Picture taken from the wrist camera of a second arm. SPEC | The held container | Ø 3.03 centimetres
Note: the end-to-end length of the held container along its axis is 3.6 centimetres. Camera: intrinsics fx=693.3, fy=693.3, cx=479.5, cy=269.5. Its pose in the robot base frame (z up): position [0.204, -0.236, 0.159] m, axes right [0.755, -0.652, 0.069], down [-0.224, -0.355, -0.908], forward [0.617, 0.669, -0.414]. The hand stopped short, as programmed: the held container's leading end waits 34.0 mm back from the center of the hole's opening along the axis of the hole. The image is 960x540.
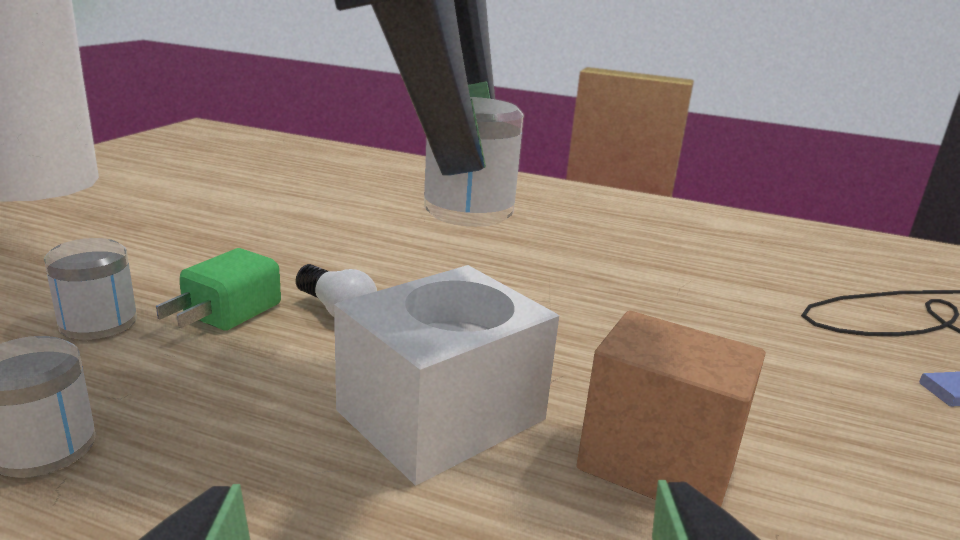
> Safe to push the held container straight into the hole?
Yes. It's lined up and straight, so push it straight in.

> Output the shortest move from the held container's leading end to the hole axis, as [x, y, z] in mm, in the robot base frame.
[-1.6, -0.5, 0.0]

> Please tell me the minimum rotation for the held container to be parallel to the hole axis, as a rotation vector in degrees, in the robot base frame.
[0, 0, 0]

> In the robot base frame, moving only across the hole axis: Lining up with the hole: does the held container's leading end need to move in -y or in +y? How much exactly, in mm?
-y, 0.5 mm

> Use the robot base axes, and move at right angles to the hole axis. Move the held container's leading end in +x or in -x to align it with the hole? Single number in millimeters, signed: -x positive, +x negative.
1.6

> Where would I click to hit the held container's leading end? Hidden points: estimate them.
(468, 212)

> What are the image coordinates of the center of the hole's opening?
(460, 304)

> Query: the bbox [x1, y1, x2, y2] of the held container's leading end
[429, 200, 507, 226]

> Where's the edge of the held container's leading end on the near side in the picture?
(467, 226)

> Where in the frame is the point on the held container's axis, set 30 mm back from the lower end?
(474, 123)

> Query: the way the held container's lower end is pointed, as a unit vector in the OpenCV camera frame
[-0.07, 0.91, 0.41]

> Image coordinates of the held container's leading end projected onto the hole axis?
(465, 214)

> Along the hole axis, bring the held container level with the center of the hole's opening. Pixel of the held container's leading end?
(462, 302)
